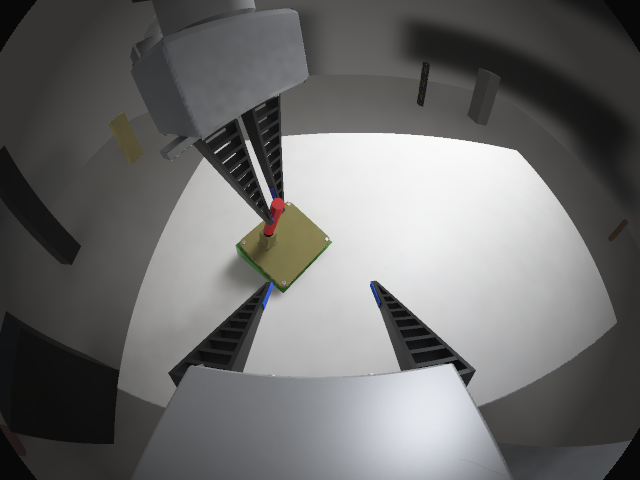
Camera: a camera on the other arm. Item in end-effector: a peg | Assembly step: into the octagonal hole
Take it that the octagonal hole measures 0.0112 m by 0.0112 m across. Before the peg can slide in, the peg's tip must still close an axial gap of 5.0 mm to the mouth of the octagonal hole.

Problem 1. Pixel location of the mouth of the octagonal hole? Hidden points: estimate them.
(268, 232)
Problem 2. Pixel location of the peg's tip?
(268, 230)
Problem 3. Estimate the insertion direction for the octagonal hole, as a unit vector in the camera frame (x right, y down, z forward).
[-0.25, 0.37, 0.89]
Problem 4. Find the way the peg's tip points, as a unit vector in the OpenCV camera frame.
[-0.33, 0.31, 0.89]
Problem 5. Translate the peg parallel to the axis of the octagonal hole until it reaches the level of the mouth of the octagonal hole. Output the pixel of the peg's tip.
(268, 232)
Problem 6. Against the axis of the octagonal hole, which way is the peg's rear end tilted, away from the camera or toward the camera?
toward
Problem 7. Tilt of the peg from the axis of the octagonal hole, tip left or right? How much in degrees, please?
left, 5°
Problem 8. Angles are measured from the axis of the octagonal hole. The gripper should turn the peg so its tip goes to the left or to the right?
So the tip goes to the right.
